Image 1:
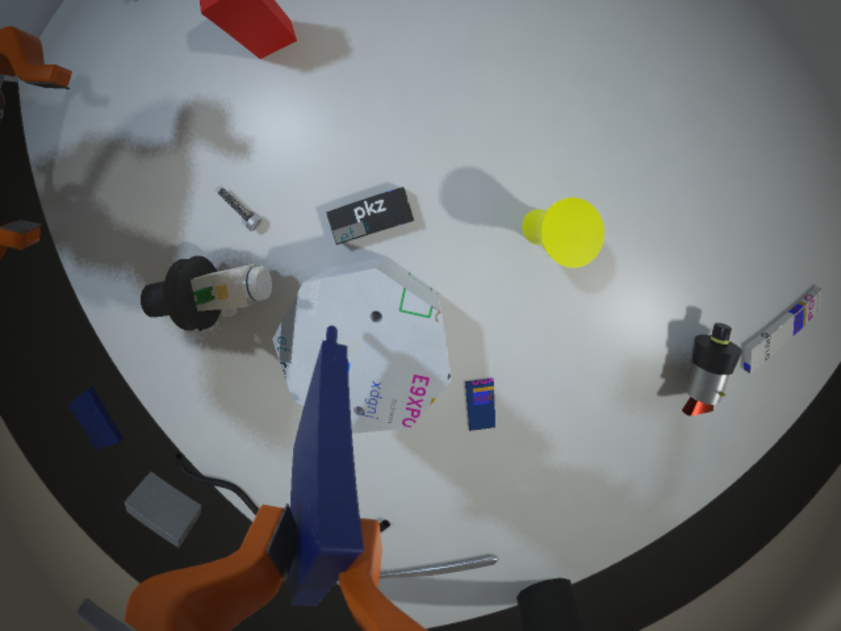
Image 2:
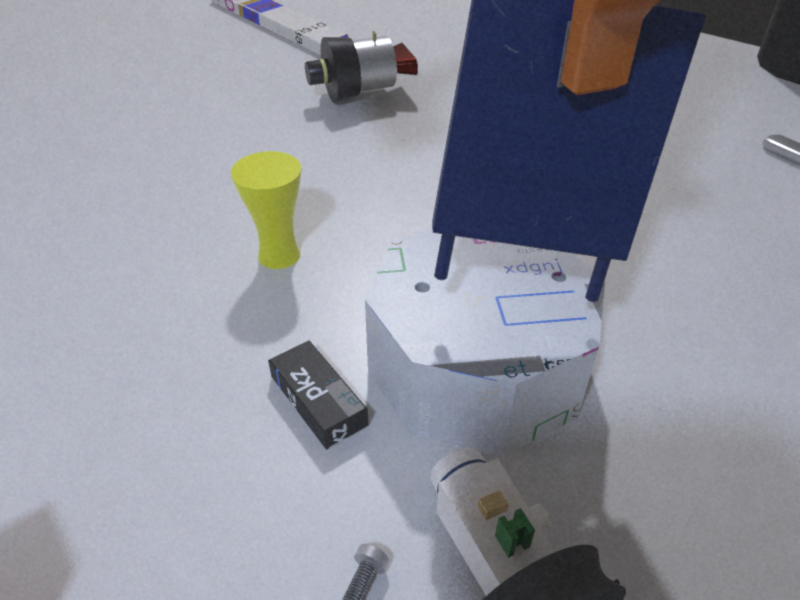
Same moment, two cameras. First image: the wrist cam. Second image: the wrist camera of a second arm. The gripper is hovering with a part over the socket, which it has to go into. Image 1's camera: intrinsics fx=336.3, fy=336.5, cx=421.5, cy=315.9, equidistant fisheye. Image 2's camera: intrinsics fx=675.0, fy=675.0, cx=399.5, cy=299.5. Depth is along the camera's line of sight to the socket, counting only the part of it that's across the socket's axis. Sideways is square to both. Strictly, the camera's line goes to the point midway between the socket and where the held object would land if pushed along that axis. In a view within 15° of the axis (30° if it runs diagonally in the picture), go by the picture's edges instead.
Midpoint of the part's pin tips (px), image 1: (317, 376)
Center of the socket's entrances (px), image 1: (366, 367)
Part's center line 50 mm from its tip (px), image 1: (313, 481)
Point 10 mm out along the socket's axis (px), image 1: (362, 378)
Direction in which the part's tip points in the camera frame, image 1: [-0.20, -0.50, 0.84]
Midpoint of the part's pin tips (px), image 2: (516, 289)
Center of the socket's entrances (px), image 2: (491, 281)
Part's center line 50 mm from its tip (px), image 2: (556, 127)
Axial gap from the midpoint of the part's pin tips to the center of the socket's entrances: 12.9 mm
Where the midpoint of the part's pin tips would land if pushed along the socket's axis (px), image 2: (511, 318)
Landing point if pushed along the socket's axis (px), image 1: (326, 363)

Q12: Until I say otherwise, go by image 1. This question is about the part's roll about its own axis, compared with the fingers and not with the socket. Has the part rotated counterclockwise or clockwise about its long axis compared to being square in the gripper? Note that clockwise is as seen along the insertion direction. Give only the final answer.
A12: Clockwise

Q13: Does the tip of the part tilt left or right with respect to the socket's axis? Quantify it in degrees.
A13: Left, 17.8°

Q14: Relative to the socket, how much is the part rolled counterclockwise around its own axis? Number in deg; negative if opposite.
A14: -9.3

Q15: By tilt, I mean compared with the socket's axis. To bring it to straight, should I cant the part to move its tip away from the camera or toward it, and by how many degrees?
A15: Tip away from the camera, 5.5°

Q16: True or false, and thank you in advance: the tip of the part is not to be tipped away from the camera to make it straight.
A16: False

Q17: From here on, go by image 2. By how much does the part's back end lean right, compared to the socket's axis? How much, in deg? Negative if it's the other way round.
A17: 4.6

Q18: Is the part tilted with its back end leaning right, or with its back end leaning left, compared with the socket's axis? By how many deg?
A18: Right, 4.6°
